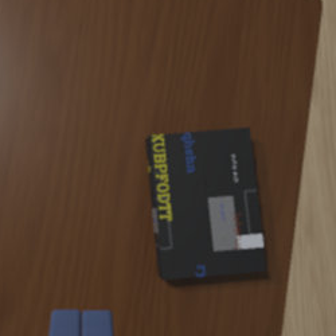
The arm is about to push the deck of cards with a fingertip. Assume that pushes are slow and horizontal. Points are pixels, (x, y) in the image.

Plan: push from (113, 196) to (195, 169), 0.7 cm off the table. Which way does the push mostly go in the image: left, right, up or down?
right

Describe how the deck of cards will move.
It slides, and turns clockwise by about 20° (seen from above).
